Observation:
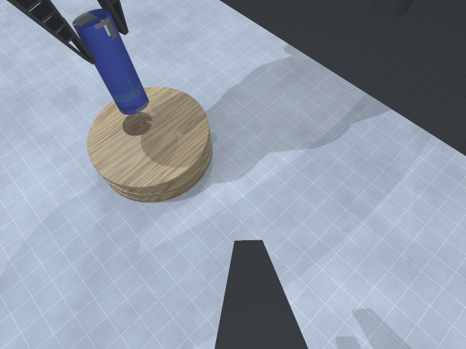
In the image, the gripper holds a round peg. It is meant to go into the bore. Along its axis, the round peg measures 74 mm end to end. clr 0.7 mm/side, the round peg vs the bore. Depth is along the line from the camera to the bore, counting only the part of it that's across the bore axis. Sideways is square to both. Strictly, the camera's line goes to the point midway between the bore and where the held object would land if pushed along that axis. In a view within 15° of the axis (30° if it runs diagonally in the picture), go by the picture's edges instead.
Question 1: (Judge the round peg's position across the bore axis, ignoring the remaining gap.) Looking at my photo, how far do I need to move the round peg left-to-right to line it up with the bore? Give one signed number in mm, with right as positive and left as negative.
-4.4 mm
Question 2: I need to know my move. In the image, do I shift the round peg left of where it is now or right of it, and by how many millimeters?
Left of it, 4.4 mm
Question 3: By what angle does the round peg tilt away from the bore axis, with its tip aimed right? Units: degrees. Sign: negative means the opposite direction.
1
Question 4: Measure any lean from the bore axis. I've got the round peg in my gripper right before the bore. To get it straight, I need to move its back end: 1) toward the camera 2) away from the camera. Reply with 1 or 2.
1
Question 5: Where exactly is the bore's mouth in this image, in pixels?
(137, 123)
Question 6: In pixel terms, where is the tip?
(133, 104)
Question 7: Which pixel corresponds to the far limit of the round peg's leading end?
(130, 96)
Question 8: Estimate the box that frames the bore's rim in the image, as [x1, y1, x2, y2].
[122, 111, 152, 135]
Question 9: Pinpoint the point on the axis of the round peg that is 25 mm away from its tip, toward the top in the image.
(121, 79)
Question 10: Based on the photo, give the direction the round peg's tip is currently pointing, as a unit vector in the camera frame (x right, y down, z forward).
[0.16, 0.62, 0.77]
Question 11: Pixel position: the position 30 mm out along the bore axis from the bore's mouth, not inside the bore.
(126, 101)
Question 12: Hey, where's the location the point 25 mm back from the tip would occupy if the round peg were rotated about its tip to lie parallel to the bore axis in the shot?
(123, 83)
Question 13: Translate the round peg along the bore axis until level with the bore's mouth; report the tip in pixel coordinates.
(142, 122)
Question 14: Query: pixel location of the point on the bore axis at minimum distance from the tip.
(128, 106)
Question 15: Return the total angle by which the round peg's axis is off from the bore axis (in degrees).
12
